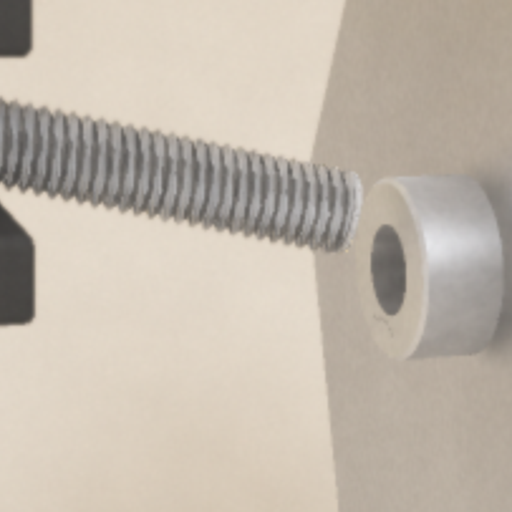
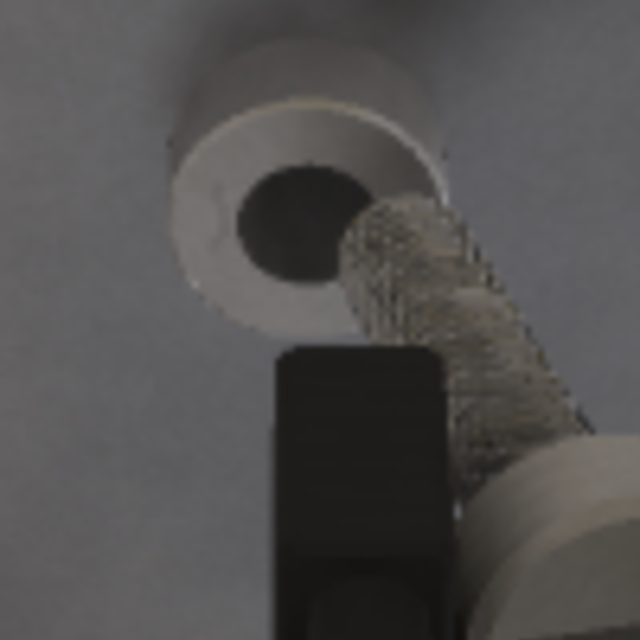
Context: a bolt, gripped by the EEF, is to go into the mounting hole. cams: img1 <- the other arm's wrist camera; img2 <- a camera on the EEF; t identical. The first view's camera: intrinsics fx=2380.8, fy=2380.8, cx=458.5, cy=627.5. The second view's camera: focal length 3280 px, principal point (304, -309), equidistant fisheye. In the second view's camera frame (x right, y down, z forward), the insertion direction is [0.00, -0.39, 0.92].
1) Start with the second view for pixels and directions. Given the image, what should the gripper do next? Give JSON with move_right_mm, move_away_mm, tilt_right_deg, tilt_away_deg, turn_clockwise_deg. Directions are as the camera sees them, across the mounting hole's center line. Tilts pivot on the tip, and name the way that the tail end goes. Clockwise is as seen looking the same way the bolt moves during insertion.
{"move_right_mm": -5.4, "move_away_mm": 0.5, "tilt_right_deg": -13, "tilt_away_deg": 7, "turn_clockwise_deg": 0}
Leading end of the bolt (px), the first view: (347, 213)
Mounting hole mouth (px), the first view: (388, 270)
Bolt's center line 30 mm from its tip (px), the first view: (23, 147)
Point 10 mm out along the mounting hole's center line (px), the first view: (287, 277)
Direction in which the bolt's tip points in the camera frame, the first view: [0.92, 0.12, 0.38]
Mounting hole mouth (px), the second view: (308, 225)
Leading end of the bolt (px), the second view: (401, 254)
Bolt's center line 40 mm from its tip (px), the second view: (606, 607)
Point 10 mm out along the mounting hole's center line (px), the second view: (308, 319)
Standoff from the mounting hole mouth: 4 mm
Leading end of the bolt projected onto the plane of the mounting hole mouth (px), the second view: (400, 216)
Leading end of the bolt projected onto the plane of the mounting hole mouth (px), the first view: (389, 211)

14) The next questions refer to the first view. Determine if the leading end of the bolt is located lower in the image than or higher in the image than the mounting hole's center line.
Higher
